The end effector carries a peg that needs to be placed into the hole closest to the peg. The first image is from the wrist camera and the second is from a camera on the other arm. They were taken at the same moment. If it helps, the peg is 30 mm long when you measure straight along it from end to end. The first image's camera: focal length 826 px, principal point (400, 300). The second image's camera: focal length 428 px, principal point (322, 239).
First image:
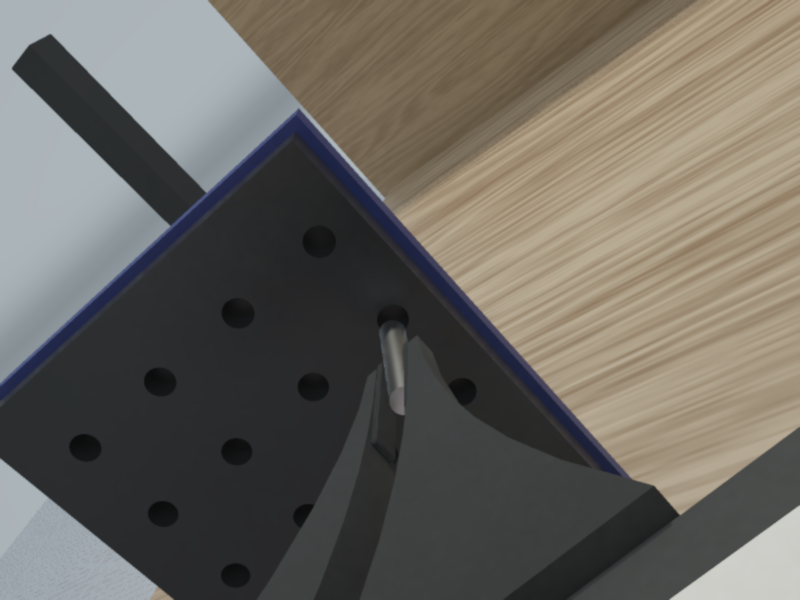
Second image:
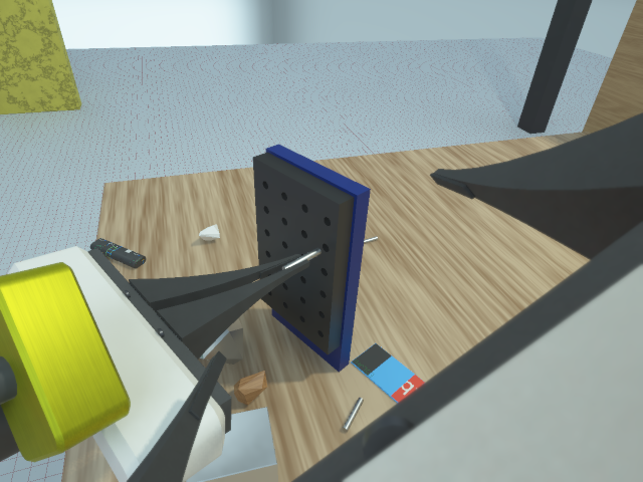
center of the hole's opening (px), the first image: (393, 319)
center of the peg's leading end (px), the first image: (392, 332)
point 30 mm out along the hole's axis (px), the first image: (405, 383)
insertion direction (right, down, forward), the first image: [-0.07, -0.32, 0.94]
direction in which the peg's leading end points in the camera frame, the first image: [-0.07, -0.32, 0.95]
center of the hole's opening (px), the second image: (325, 247)
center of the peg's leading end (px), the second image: (318, 250)
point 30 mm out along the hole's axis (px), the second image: (291, 266)
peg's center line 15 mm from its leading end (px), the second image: (301, 260)
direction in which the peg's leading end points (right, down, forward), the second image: [0.71, -0.38, 0.59]
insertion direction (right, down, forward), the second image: [0.71, -0.38, 0.59]
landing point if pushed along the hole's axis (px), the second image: (324, 247)
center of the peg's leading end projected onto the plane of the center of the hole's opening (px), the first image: (390, 321)
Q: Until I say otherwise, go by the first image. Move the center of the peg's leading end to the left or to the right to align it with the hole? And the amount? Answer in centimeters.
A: 0.06 cm right
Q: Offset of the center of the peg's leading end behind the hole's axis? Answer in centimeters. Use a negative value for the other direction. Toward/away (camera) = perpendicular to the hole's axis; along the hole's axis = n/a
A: 0.03
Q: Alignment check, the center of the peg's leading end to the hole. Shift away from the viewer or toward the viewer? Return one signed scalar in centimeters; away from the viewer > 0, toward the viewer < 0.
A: -0.03
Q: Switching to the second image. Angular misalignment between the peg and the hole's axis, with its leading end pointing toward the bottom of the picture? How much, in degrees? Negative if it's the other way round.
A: 0
